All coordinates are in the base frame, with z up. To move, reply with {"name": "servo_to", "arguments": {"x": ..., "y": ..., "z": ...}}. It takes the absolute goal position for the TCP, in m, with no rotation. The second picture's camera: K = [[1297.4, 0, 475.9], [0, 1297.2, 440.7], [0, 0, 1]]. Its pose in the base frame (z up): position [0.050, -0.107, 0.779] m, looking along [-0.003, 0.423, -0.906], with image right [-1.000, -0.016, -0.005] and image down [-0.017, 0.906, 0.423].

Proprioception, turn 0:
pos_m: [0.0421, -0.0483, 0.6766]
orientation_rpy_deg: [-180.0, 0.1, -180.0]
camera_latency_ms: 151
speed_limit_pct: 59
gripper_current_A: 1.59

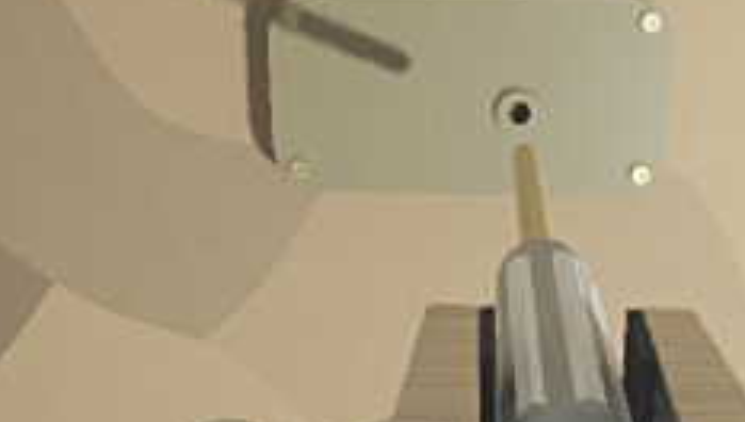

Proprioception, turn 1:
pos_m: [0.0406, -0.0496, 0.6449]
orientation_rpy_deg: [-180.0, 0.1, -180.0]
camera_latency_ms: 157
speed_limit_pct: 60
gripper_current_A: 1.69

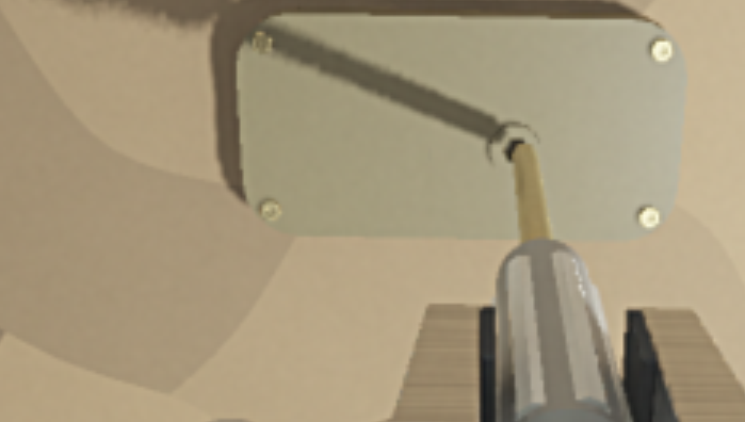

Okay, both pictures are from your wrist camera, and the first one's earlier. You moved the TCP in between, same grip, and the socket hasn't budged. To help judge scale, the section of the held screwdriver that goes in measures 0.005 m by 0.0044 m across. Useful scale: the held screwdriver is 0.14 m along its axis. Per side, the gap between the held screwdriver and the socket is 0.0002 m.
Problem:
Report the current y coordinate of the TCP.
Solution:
-0.0496
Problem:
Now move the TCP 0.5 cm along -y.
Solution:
{"name": "servo_to", "arguments": {"x": 0.0406, "y": -0.0546, "z": 0.6449}}
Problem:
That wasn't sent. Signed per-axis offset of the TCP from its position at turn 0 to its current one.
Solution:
[-0.0015, -0.0013, -0.0317]
